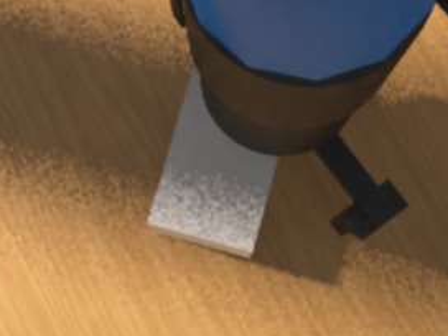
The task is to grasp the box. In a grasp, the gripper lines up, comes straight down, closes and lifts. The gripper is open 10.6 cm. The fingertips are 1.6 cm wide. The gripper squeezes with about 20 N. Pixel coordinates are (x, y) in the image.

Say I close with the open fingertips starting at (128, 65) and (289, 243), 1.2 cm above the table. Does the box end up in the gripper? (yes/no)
yes
